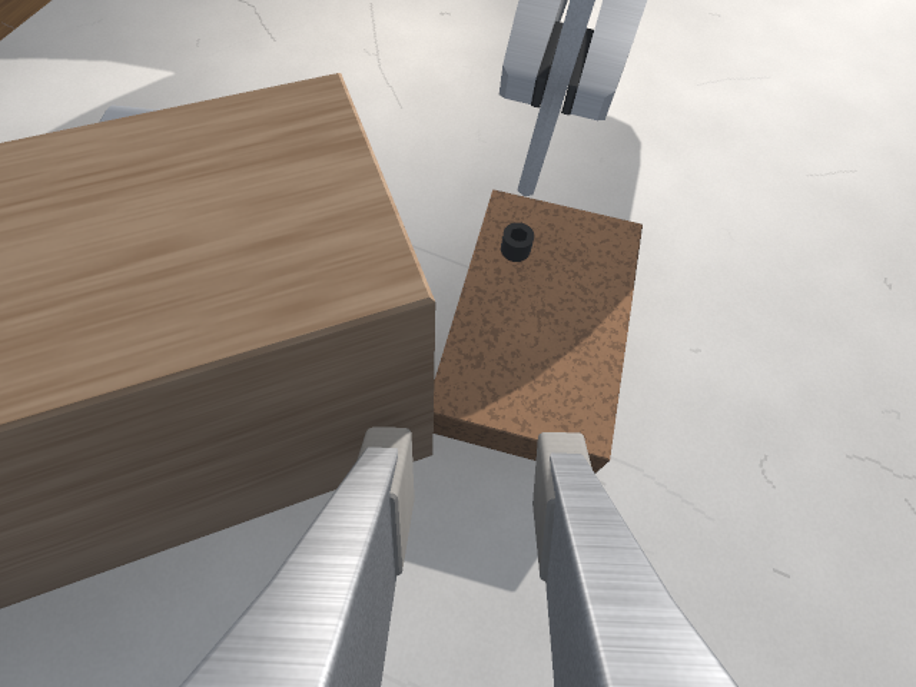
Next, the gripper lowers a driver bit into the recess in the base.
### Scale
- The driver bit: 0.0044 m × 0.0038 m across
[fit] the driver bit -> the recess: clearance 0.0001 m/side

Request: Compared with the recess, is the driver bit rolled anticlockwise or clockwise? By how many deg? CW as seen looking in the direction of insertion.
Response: clockwise, 2°
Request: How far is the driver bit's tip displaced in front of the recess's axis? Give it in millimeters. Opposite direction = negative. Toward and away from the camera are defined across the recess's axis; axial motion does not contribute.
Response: 0.0
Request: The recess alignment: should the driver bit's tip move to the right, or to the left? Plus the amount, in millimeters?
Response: right, 0.7 mm
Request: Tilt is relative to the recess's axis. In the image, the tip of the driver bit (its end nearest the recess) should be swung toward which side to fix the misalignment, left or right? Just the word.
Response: right
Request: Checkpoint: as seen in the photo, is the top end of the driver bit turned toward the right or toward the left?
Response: right
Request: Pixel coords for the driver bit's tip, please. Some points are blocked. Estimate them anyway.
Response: (525, 190)
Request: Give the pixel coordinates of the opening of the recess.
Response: (518, 234)
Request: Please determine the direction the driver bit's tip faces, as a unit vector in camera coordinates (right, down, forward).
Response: [-0.09, 0.43, 0.90]
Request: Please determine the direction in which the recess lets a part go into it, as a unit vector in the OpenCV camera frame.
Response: [-0.04, 0.45, 0.89]
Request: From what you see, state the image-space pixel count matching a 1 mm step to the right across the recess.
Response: 4.0
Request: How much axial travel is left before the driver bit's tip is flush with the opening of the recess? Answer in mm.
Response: 16.1 mm
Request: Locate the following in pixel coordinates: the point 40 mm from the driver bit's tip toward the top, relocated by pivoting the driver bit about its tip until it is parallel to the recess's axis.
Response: (563, 19)
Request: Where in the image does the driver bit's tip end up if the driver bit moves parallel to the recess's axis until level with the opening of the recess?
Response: (516, 234)
